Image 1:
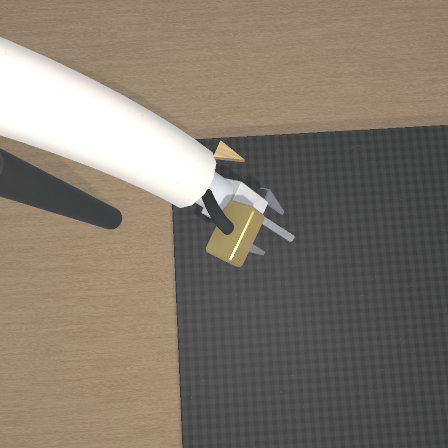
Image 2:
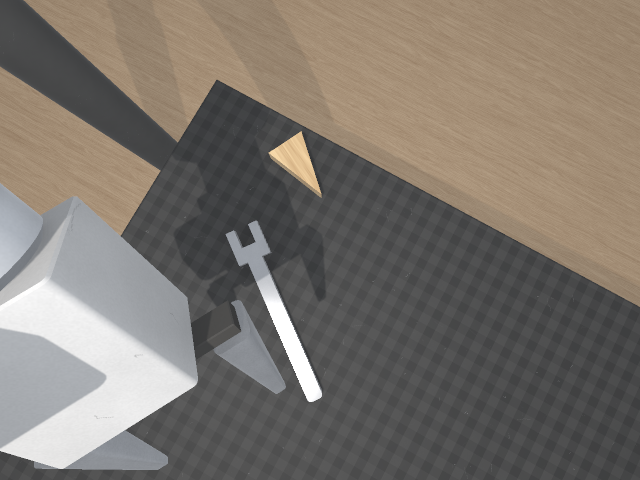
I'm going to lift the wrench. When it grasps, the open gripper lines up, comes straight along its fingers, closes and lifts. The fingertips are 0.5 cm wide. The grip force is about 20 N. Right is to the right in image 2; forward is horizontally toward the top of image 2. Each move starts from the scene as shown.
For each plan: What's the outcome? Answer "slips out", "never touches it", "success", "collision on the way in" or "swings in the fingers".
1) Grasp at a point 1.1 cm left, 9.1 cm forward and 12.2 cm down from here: slips out
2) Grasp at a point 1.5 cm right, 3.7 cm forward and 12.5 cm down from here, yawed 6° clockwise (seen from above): success
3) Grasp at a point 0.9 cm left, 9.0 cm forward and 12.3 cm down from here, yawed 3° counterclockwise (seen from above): success
